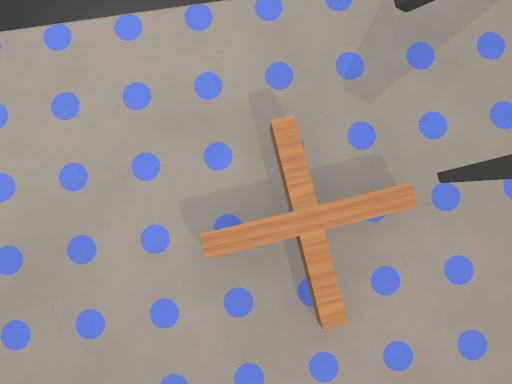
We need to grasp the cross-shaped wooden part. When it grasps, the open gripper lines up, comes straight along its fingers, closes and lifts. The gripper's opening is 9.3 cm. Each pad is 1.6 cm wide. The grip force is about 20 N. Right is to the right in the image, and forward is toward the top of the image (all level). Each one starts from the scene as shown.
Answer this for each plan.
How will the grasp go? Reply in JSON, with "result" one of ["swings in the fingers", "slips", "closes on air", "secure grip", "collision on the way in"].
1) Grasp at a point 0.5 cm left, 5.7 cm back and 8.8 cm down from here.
{"result": "collision on the way in"}
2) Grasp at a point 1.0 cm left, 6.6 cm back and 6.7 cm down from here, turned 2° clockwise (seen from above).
{"result": "secure grip"}
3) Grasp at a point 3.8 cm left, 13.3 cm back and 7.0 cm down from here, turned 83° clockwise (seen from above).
{"result": "secure grip"}
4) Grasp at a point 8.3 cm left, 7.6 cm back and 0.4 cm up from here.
{"result": "closes on air"}
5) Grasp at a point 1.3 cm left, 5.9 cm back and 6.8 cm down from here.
{"result": "secure grip"}
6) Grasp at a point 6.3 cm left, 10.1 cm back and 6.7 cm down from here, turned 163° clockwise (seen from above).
{"result": "collision on the way in"}
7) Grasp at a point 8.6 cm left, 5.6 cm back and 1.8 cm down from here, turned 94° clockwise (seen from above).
{"result": "closes on air"}
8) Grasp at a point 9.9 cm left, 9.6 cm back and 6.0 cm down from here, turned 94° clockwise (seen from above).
{"result": "collision on the way in"}
